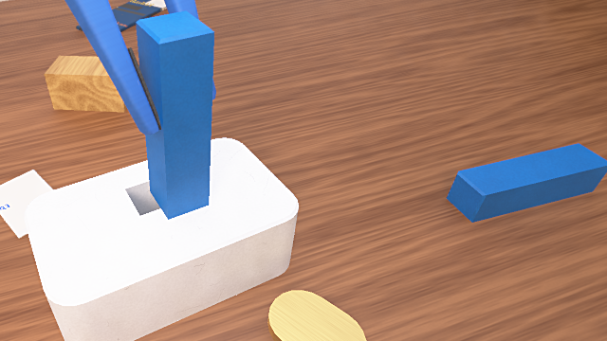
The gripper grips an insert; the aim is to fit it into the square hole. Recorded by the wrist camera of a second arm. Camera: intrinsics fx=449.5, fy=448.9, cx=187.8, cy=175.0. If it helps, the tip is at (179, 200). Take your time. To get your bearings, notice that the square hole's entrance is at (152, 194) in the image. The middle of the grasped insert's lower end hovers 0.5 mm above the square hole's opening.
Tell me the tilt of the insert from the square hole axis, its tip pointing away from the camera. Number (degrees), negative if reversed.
1
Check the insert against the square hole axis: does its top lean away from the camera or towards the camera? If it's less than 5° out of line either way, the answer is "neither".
neither
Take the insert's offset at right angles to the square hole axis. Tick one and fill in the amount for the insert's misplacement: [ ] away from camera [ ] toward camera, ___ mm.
Toward camera, 4.8 mm
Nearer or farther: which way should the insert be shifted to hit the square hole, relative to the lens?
Farther
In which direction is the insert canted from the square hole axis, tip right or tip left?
Left
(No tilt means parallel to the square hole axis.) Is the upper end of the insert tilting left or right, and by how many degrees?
Right, 2 degrees
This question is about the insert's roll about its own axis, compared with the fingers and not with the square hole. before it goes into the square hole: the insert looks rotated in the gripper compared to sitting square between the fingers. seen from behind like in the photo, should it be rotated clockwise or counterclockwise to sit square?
counterclockwise
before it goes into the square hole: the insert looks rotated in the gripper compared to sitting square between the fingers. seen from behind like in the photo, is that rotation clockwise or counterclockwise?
clockwise
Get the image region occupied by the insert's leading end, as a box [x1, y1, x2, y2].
[153, 182, 205, 219]
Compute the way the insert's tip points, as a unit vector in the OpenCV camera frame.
[0.01, 0.76, 0.65]
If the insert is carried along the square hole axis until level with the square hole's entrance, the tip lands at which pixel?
(179, 201)
